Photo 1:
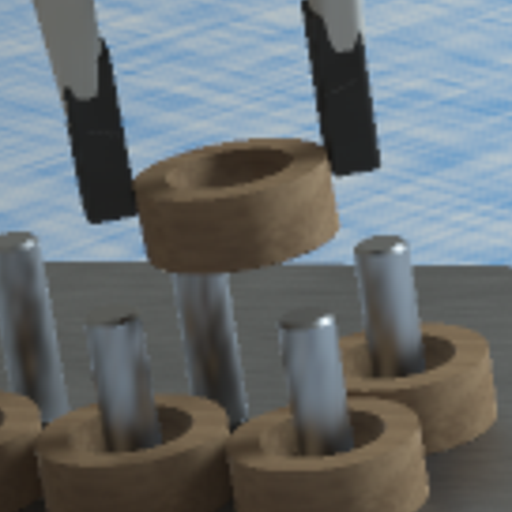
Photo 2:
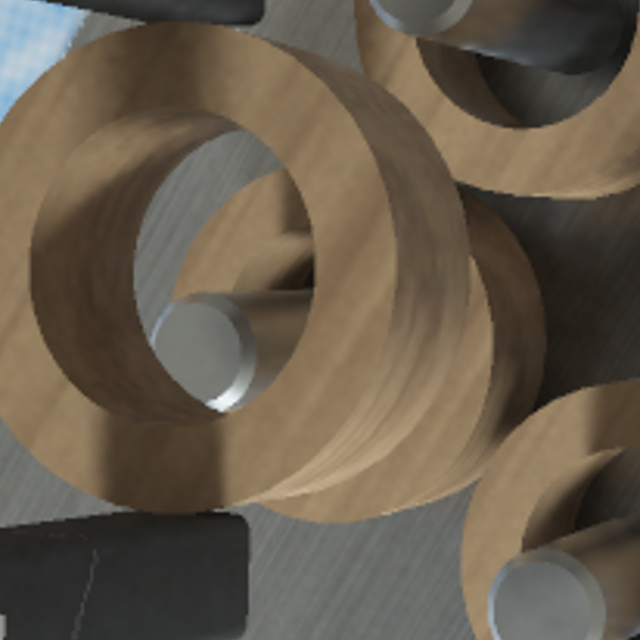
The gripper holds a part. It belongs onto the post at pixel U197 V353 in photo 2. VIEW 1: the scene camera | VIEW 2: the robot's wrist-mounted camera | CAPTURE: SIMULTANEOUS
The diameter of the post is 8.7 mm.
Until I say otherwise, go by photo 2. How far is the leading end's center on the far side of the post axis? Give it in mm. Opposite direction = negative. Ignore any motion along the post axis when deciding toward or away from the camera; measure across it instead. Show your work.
Photo 2: leading end at (264, 273), post at (197, 353)
Photo 1: leading end at (244, 242), post at (305, 315)
Let g be the gap along the axis, d the offset away from photo 2's camera, and s the offset downward in photo 2
s ≈ -5.3 mm
In photo 2 it looks -4.6 mm out along the axis: 0.52 g + 0.85 d + 0.03 s = -4.6
In photo 1 it looks 12.3 mm out along the axis: 0.94 g - 0.33 d + 0.07 s = 12.3
Solving: g = 9.6 mm, d = -11.1 mm
=> -11.1
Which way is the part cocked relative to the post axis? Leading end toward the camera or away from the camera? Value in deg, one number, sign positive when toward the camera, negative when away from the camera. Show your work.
If it were straight, the part would be seen about 30° from end-on
It's seen about 28° from end-on
Its back end leans 30 - 28 = 2° toward the camera, so its leading end points away from the camera
=> -2
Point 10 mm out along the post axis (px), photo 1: (295, 253)
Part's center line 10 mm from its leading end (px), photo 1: (231, 180)
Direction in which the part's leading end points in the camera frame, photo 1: [0.12, 0.92, 0.38]
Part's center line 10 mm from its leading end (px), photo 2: (185, 268)
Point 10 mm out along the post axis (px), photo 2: (117, 360)
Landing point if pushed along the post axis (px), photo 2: (332, 272)
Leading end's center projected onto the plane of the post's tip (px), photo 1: (253, 300)
